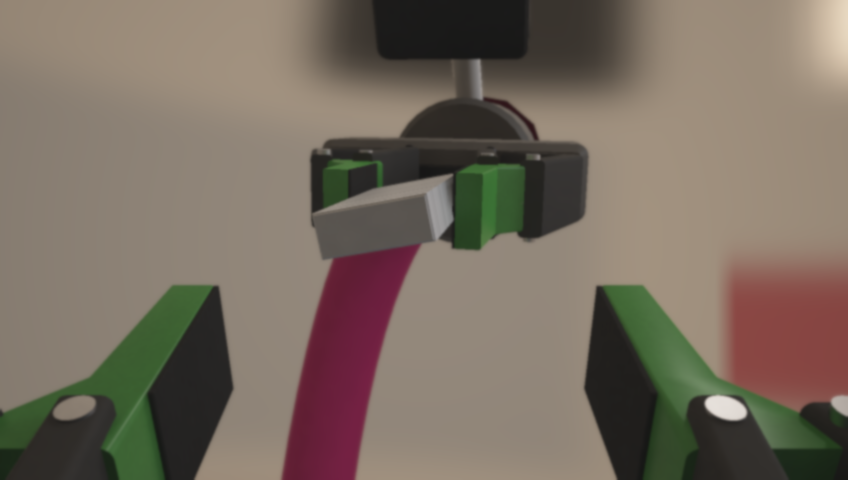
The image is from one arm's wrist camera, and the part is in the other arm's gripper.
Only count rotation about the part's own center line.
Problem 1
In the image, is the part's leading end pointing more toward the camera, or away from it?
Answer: Toward

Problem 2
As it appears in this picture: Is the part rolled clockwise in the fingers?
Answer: No
